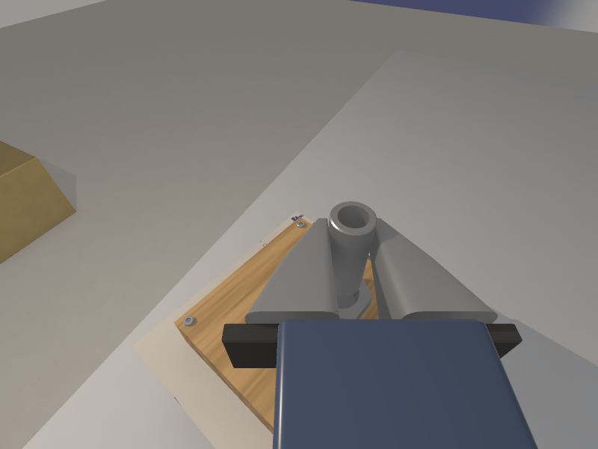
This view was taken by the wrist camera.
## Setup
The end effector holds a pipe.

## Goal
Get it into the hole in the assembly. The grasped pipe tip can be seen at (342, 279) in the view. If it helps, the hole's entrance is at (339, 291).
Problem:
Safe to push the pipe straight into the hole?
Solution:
Yes. It's lined up and straight, so push it straight in.
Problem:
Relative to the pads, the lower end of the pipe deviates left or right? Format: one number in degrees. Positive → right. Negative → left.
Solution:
0
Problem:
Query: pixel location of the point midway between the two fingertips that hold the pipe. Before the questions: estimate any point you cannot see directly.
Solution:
(347, 226)
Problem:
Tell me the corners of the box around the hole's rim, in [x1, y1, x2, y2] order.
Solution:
[320, 274, 359, 308]
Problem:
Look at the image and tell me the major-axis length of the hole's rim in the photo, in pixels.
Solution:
39 px
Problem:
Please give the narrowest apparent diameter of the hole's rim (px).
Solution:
33 px
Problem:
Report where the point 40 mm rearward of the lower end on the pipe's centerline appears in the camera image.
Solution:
(351, 226)
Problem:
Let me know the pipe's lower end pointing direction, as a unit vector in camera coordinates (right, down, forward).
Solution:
[0.00, 0.68, 0.73]
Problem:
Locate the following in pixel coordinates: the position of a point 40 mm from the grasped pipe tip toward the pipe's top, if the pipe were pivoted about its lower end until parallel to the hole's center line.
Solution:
(351, 226)
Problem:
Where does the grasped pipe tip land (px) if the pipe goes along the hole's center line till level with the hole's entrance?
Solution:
(340, 290)
